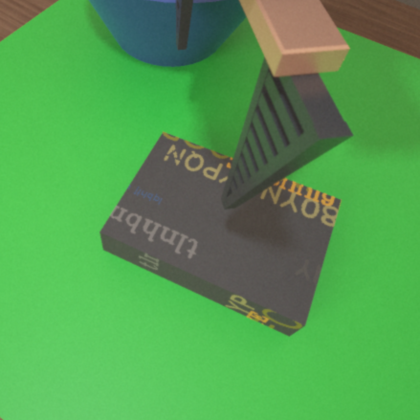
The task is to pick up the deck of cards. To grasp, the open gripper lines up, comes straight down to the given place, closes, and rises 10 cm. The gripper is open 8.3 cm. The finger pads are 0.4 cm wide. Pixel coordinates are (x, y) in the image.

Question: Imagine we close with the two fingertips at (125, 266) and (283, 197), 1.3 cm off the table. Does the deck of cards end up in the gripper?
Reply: No
